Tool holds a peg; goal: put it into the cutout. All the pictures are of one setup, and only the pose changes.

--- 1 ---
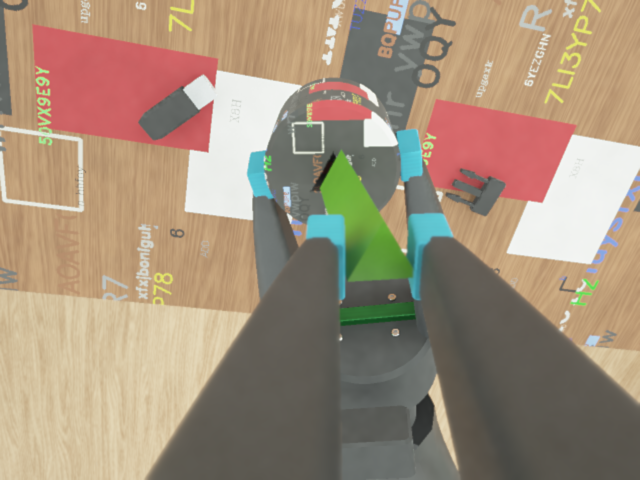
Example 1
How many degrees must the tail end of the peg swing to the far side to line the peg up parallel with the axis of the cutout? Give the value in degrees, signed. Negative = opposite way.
7.8
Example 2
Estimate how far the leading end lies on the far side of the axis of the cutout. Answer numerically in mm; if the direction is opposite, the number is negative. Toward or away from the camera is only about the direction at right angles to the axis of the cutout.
-3.1
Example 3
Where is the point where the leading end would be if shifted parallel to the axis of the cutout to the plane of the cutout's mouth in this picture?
(341, 171)
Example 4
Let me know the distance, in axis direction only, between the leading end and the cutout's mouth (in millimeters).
3.6

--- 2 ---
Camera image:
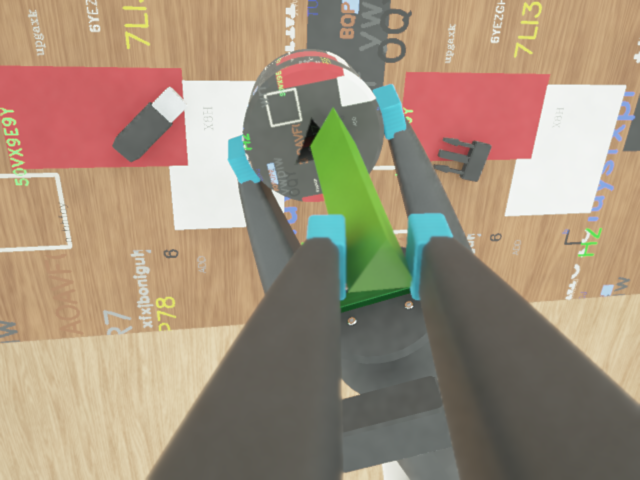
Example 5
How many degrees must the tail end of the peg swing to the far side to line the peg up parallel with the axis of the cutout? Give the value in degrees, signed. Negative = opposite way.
-8.1
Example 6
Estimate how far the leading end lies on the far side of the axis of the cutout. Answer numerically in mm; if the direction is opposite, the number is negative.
-4.6
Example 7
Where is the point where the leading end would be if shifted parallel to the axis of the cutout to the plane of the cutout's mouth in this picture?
(332, 130)
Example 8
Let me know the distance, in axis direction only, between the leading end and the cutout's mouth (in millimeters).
3.7

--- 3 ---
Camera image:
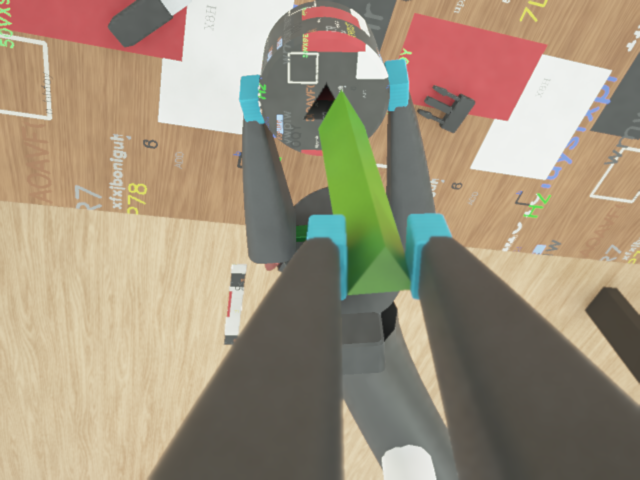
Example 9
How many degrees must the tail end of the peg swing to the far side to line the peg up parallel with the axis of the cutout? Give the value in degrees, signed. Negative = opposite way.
-0.5
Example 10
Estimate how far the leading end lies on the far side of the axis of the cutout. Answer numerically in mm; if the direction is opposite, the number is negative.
-9.1
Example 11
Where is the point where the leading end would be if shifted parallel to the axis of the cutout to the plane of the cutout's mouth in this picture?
(336, 86)
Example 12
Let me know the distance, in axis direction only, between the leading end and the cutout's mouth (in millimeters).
26.5

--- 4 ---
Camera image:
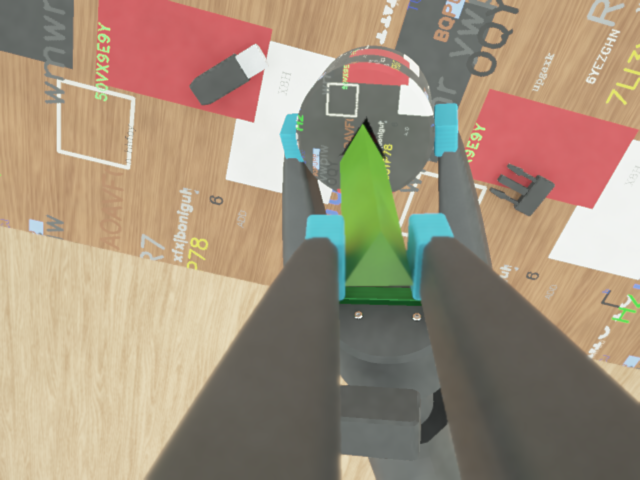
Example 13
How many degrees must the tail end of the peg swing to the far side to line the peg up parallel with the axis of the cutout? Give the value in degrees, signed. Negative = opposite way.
1.8
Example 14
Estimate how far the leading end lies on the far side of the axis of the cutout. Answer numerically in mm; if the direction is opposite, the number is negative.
-0.3
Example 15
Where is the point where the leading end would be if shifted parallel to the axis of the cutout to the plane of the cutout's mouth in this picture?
(363, 143)
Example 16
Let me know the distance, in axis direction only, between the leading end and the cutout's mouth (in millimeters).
7.0

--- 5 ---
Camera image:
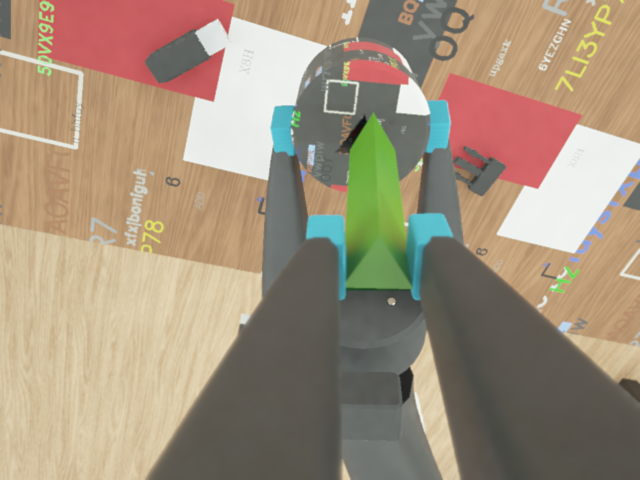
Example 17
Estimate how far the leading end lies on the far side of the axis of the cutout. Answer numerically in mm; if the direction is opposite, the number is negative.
-3.9
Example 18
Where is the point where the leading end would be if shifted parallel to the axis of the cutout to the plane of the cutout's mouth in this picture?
(371, 131)
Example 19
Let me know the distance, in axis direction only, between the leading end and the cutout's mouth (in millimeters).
7.5

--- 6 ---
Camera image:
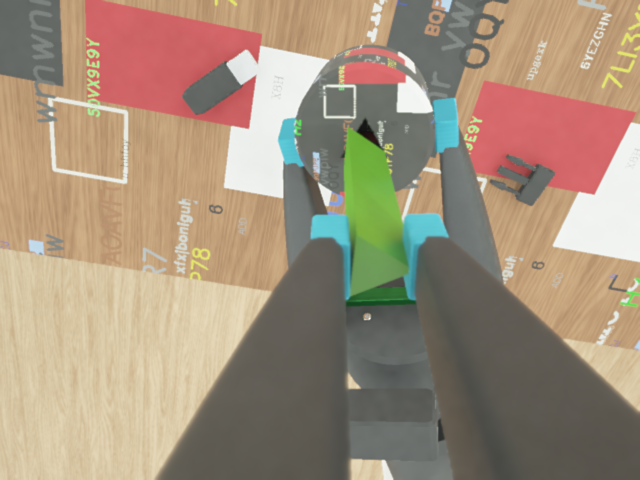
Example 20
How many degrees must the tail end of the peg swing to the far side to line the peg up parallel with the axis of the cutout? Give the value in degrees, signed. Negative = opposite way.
1.3
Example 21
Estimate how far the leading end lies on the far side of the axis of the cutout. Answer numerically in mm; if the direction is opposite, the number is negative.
0.6
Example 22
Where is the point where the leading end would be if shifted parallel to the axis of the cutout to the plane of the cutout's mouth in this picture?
(359, 146)
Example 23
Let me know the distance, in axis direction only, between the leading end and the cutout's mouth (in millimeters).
4.2

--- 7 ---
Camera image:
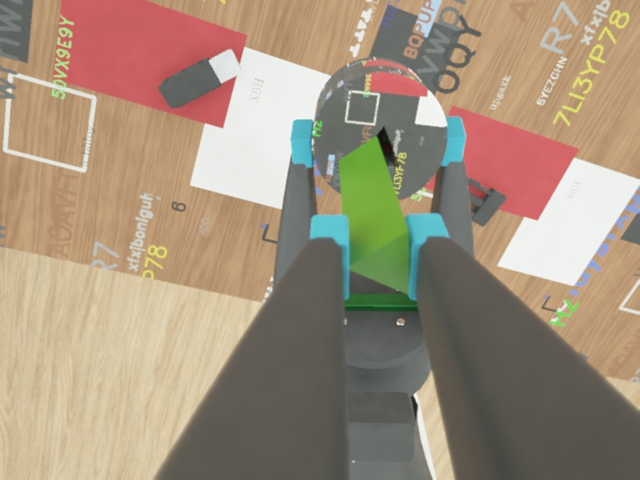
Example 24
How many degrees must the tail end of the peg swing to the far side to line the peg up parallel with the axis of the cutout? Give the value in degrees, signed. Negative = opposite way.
1.4
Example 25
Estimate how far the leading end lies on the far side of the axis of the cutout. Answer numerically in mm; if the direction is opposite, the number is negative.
-2.7
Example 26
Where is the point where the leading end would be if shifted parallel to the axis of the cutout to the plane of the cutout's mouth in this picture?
(362, 150)
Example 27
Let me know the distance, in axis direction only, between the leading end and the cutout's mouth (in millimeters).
10.9

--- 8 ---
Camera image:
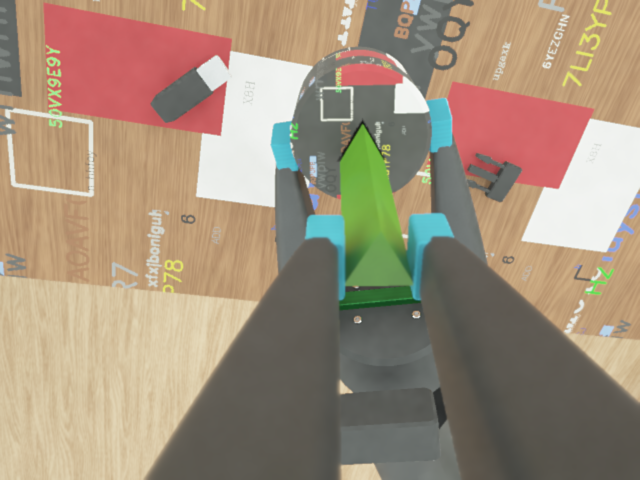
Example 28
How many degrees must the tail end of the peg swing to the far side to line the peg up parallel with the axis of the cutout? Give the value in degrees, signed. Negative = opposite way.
0.0
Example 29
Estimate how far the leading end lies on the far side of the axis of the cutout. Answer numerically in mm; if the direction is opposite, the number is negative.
0.0
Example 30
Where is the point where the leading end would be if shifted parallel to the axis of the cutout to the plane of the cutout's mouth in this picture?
(362, 147)
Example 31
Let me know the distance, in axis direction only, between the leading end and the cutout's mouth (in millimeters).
2.6
